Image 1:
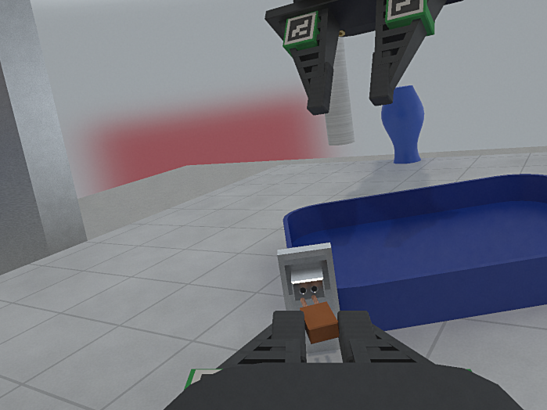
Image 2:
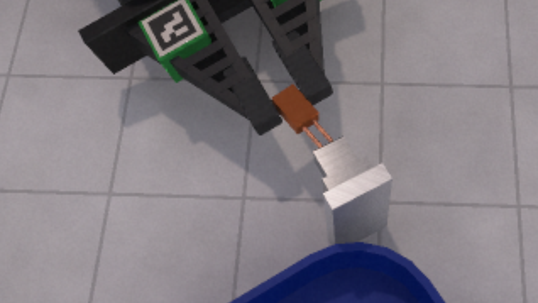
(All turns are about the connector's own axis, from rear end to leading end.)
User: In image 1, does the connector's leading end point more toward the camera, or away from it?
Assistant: Away
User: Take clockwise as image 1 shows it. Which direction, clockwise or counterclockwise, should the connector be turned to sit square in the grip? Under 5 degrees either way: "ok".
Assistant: Clockwise
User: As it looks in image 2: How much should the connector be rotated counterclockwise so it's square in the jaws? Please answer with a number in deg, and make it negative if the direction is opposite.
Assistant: 10
